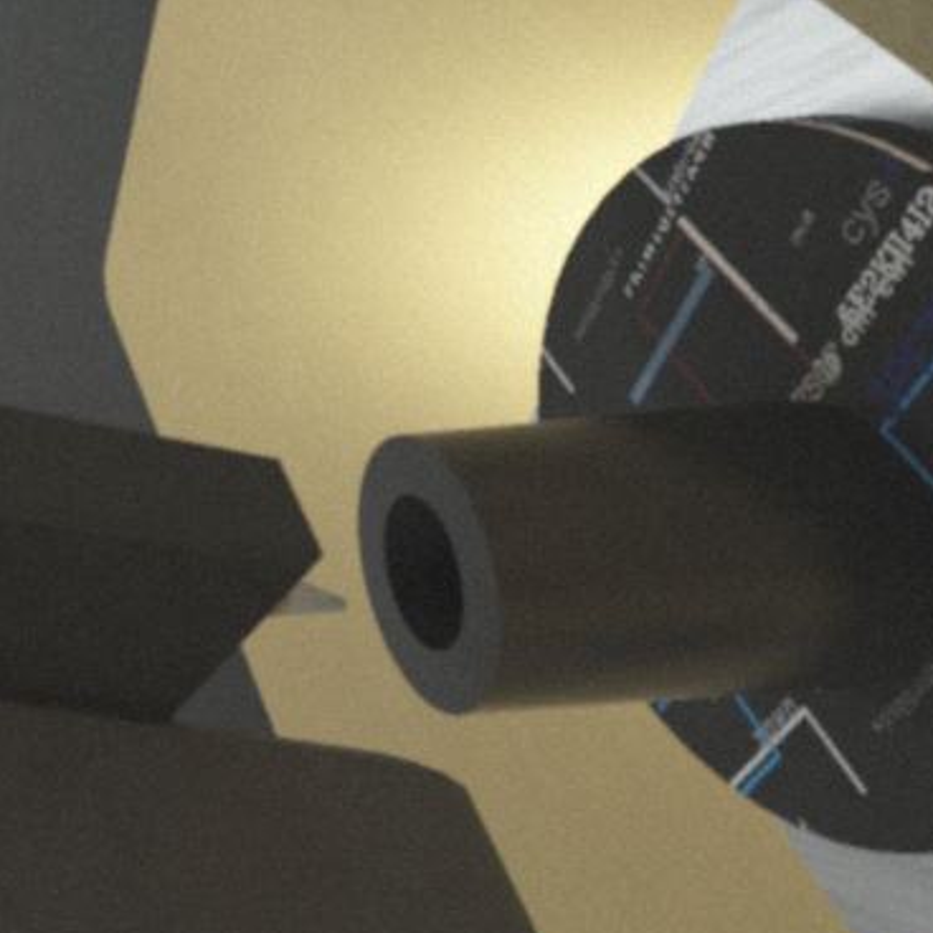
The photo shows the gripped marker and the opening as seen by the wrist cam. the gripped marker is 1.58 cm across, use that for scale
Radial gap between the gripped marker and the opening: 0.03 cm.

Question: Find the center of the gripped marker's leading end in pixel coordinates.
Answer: [341, 604]

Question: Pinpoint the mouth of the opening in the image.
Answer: [421, 571]

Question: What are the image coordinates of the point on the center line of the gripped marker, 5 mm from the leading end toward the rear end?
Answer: [298, 597]

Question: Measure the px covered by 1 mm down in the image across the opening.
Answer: 9.8

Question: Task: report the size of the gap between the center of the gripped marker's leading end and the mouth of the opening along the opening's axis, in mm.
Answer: 9.7 mm

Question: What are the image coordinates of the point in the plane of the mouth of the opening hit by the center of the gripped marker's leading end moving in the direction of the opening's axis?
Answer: [438, 597]

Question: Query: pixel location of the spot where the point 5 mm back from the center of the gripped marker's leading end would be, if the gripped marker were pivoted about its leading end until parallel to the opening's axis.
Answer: [292, 608]

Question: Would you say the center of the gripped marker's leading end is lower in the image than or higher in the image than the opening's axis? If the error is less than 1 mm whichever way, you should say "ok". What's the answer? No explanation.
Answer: Lower

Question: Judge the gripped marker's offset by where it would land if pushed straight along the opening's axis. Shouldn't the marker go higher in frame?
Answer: Yes

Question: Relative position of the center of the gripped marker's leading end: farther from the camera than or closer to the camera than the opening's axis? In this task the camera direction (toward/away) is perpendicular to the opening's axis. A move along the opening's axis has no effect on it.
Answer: Closer

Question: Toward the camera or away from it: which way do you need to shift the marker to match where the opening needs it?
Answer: Away

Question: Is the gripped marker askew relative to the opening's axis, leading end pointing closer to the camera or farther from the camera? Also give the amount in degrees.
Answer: Farther, 18°

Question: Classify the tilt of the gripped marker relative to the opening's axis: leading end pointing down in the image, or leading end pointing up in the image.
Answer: Down

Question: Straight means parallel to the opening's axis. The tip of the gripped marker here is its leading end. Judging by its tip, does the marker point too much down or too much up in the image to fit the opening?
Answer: down
